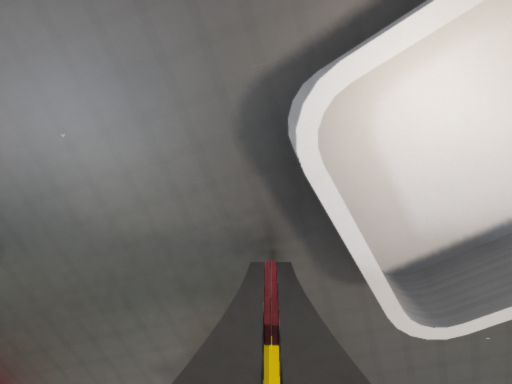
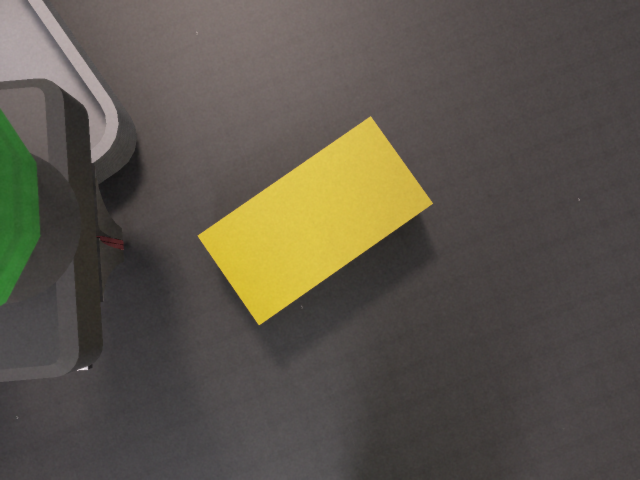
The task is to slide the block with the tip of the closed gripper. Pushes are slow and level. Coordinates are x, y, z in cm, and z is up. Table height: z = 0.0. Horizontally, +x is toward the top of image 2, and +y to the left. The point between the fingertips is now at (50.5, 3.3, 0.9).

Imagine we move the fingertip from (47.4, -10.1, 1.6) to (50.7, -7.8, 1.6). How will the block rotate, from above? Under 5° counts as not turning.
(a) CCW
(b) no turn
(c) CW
b
